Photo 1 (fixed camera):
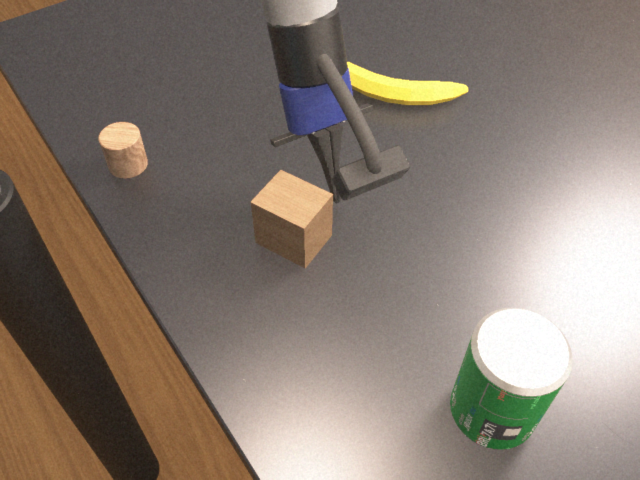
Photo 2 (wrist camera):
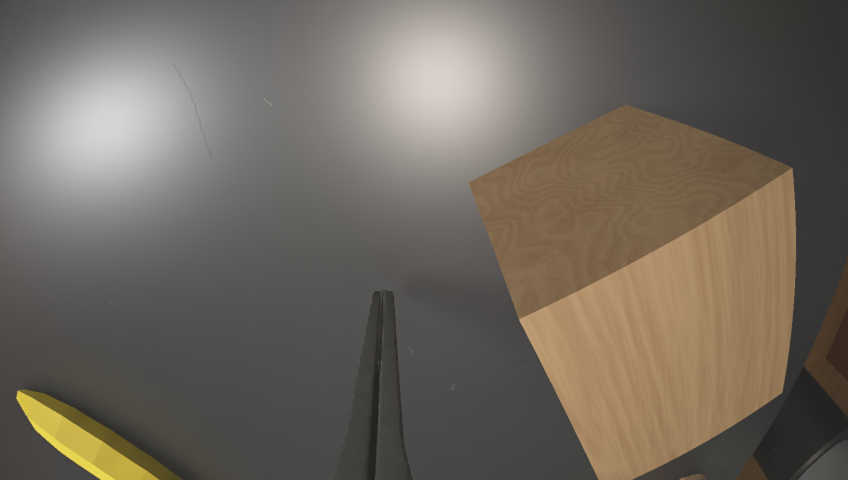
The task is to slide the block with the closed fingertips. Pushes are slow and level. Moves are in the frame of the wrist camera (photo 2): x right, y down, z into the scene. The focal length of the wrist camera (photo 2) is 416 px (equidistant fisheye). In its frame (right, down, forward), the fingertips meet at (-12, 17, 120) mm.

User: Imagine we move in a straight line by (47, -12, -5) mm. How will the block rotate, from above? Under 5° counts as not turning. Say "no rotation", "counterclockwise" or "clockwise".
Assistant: no rotation

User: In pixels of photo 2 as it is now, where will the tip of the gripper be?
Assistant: (547, 255)

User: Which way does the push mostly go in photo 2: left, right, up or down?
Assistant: right

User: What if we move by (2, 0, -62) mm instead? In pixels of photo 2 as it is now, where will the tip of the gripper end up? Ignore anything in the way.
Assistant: (356, 353)
